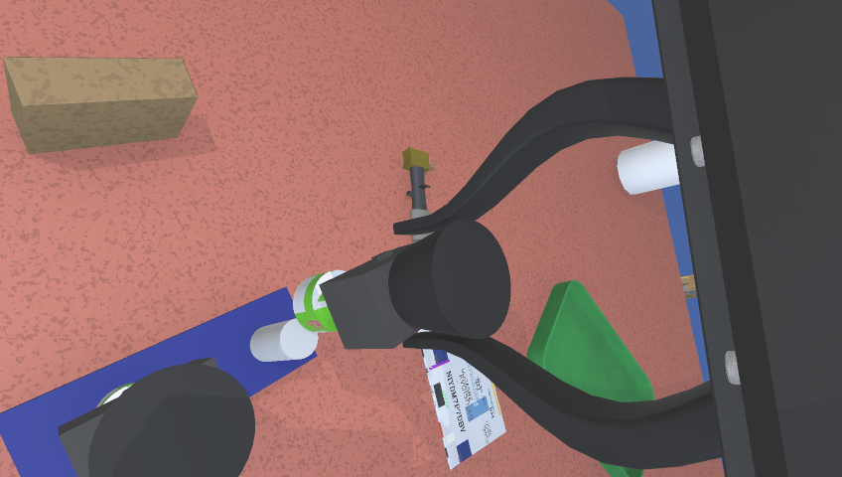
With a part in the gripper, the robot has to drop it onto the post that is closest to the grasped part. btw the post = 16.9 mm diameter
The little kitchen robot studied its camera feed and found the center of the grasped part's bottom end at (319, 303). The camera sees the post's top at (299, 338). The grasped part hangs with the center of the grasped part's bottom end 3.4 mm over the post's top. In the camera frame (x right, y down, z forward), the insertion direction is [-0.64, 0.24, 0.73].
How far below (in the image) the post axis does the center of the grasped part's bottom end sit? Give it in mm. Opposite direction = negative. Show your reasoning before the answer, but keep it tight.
Leading end at (319, 303), post at (299, 338)
Gap along the axis ≈ 3.4 mm
Pushed straight on, it lands at (315, 304)
Its miss has a component of 29.4 px up in the image
Scale that way ≈ 2.35 px/mm
Offset = 29.4 / 2.35 = 12.5 mm
Final answer: -12.5
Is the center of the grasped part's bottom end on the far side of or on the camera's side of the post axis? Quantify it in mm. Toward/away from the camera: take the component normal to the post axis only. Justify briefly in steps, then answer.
Leading end at (319, 303), post at (299, 338)
Gap along the axis ≈ 3.4 mm
Pushed straight on, it lands at (315, 304)
Its miss has a component of 22.2 px away from the camera
Scale that way ≈ 2.2 px/mm
Offset = 22.2 / 2.2 = 10.1 mm
Final answer: 10.1 mm to the far side
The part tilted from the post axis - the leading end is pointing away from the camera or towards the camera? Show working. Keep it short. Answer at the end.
If it were straight, the part would be seen about 27° from end-on
It's seen about 30° from end-on
Its rear end leans 30 - 27 = 3° away from the camera, so its leading end points towards the camera
Final answer: Towards
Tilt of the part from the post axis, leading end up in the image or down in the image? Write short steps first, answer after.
Leading end at (319, 303)
50 mm back along its center line: (392, 291)
If it were straight, that would be at (385, 284)
The difference has a component of 7.9 px down in the image
At about 2.89 px/mm, that's 7.9 / 2.89 = 2.7 mm
Its rear end leans asin(2.7 / 50) = 3° that way, so its leading end points up in the image
Final answer: Up
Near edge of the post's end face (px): (280, 343)
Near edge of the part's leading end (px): (293, 308)
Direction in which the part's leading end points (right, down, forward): [-0.68, 0.19, 0.71]
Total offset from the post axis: 16.0 mm
